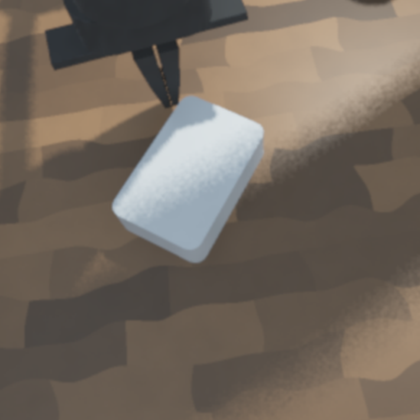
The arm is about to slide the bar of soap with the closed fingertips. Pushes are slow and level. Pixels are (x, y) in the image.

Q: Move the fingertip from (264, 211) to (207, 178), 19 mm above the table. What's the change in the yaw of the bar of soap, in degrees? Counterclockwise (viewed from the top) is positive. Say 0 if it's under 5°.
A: 0
